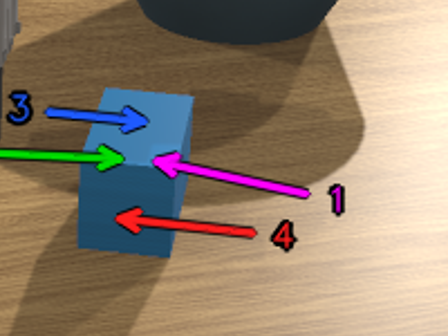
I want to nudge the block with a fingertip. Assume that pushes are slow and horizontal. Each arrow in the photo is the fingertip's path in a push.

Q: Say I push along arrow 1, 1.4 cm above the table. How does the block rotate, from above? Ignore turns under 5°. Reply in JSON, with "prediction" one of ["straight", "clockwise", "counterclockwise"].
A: {"prediction": "counterclockwise"}
